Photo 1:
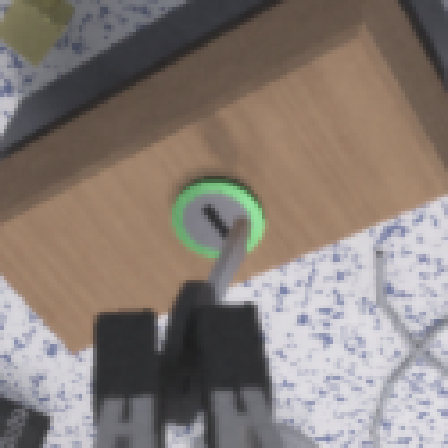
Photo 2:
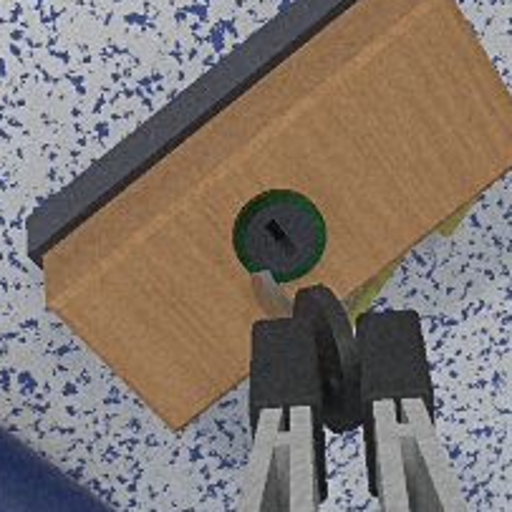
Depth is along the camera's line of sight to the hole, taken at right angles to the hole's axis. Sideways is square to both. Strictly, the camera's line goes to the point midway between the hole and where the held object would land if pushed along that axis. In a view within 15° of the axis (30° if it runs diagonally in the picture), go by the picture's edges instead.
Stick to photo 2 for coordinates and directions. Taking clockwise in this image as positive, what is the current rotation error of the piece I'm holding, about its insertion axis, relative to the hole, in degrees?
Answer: +31°
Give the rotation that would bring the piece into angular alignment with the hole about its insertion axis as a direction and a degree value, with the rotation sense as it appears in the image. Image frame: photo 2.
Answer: anticlockwise 31 deg
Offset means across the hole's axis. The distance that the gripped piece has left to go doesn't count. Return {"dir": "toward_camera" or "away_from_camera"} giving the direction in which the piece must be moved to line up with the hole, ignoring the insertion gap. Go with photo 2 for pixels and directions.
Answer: {"dir": "toward_camera"}
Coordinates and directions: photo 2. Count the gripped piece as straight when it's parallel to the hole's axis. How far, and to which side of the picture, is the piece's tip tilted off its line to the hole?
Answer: 5° to the left
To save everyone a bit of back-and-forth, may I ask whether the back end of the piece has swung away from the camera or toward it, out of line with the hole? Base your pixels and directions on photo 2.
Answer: Away
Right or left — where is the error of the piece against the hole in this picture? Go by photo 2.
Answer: Left
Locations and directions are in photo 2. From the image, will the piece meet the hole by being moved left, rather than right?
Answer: No
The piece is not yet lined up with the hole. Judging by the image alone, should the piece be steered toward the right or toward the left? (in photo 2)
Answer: Toward the right
